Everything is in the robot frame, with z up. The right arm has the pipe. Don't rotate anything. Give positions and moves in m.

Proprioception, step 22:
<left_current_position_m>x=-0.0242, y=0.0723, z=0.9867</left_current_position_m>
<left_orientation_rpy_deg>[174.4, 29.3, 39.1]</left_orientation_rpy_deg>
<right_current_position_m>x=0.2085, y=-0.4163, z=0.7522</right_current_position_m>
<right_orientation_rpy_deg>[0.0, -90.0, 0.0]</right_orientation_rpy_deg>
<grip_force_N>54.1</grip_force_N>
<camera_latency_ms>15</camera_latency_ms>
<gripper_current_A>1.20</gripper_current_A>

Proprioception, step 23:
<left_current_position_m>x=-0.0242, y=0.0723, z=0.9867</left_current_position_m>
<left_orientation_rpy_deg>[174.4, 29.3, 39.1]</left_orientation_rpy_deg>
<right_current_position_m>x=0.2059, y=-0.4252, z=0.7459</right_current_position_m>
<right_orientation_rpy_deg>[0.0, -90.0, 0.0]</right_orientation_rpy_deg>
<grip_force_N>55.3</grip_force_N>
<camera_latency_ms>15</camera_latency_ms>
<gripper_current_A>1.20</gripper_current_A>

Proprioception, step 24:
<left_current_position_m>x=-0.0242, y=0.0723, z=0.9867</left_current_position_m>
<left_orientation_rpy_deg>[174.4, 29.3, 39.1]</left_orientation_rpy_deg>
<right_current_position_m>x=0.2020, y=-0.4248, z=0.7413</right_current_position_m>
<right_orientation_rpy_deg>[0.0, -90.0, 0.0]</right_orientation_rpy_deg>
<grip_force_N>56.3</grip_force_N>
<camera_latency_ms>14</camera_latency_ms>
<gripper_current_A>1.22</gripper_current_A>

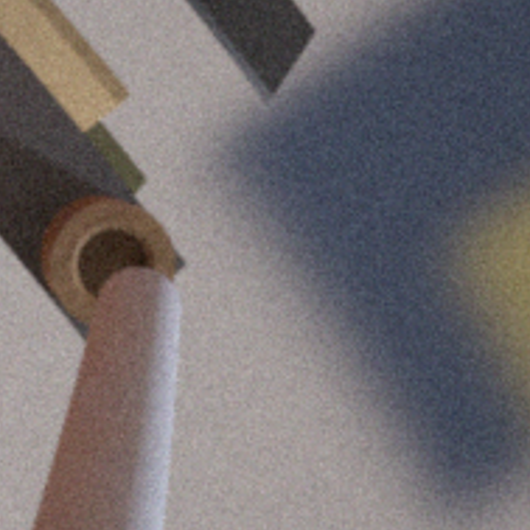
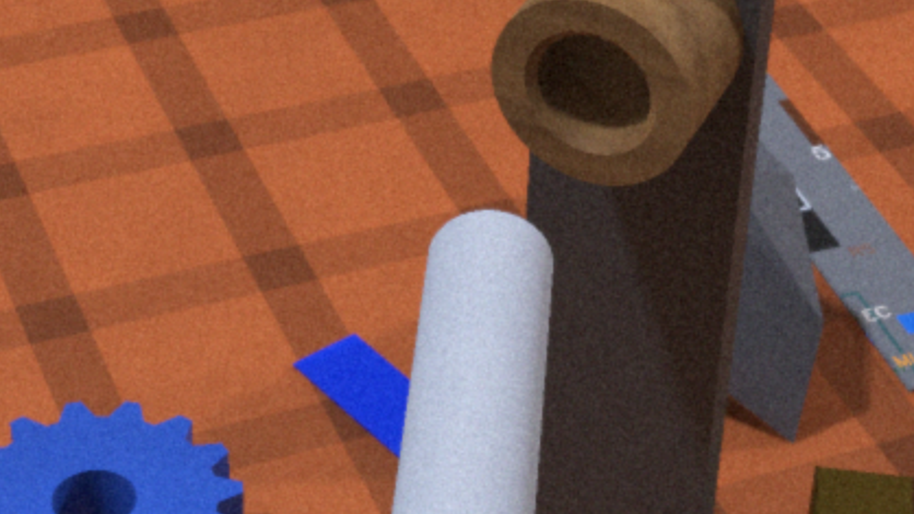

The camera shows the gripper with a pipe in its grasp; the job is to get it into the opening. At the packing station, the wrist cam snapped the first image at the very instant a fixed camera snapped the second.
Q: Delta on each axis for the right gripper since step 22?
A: x=-0.0065, y=-0.0085, z=-0.0109
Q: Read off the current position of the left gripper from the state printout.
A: x=-0.0242, y=0.0723, z=0.9867
